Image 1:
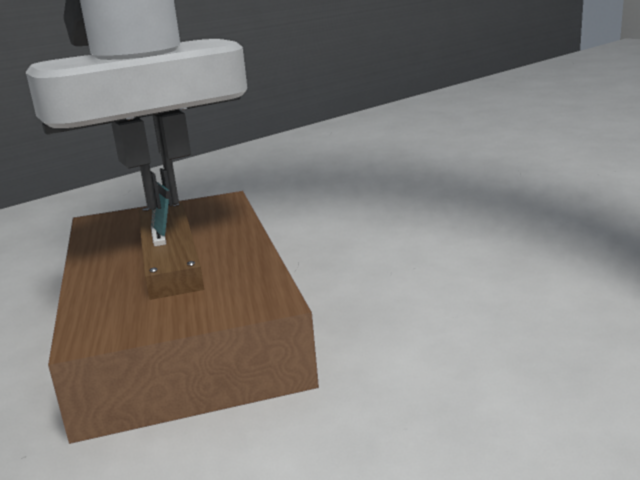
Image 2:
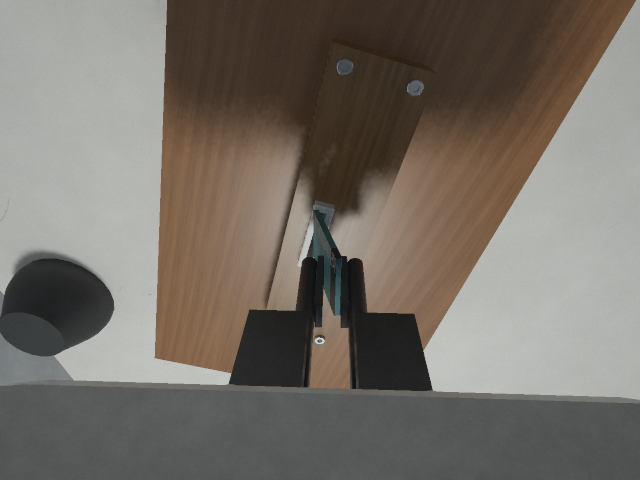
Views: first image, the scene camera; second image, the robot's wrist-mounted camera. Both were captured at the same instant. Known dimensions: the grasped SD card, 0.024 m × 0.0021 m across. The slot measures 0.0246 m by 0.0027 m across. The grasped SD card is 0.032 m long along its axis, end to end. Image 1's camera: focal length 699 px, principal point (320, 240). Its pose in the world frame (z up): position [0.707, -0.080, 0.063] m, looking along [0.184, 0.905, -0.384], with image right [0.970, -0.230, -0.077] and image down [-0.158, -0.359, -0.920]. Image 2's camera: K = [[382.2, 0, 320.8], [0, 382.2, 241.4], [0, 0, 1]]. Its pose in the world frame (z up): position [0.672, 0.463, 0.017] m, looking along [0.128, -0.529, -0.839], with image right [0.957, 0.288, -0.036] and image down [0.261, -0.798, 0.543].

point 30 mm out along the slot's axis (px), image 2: (310, 289)
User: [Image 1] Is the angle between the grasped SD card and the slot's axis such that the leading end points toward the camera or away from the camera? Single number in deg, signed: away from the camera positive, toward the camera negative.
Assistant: -4
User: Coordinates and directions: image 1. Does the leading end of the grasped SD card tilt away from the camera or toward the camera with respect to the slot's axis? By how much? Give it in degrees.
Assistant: toward, 4°
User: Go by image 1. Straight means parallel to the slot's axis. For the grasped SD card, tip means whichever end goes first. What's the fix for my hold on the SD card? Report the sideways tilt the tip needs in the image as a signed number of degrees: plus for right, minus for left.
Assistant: 15°
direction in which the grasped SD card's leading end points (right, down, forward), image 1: [-0.16, 0.95, 0.26]
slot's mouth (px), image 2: (314, 239)
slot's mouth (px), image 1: (158, 232)
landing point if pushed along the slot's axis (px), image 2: (316, 236)
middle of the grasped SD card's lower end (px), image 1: (157, 231)
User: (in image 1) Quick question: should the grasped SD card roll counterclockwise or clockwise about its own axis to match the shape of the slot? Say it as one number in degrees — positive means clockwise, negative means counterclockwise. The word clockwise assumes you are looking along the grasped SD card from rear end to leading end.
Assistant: +15
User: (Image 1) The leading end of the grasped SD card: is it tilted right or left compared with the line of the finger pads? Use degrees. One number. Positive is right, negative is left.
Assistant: -15
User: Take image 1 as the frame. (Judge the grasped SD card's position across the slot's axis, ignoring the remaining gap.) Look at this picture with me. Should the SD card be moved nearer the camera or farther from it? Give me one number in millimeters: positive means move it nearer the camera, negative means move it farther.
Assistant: +1.6 mm
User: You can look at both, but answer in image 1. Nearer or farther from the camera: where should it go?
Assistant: nearer
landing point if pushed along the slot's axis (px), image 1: (157, 231)
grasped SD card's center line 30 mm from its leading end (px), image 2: (336, 284)
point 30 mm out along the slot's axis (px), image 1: (150, 191)
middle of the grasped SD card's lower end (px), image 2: (316, 236)
